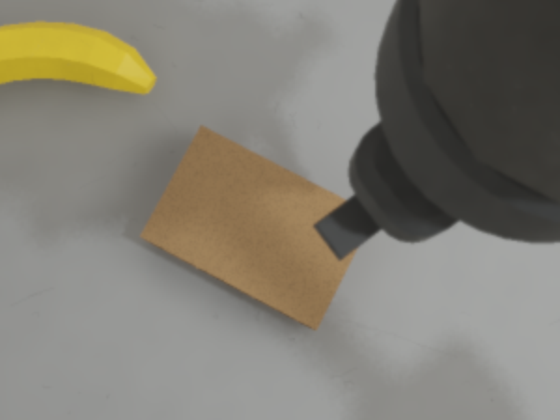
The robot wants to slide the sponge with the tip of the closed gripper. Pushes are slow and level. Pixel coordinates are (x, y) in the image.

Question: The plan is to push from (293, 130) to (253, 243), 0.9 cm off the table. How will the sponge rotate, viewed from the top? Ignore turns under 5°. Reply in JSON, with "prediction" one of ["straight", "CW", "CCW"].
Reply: {"prediction": "straight"}
